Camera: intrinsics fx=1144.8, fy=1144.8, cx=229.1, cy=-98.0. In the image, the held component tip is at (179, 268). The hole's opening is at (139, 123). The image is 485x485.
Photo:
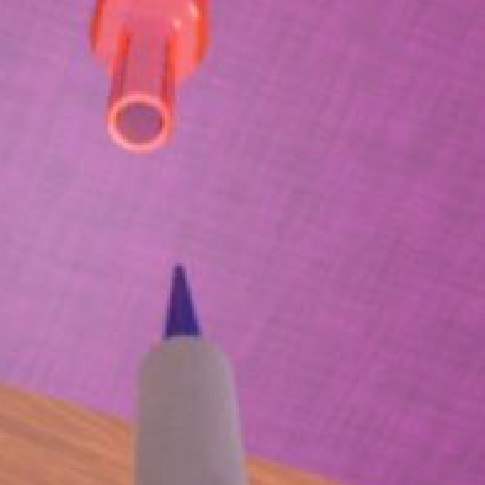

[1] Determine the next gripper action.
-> Tilt the held component's rear end 10° away from the viewer, pivoting on its tip. Shift the held component 8.6 mm to the left and 15.8 mm toward the viewer. Then slide it straight in.
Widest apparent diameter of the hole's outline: 50 px
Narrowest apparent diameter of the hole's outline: 44 px
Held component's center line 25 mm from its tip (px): (183, 349)
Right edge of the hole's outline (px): (164, 124)
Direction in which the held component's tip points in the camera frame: [-0.07, -0.16, 0.99]
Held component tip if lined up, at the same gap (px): (132, 184)
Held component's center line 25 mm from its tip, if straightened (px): (175, 375)
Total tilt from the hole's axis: 10°
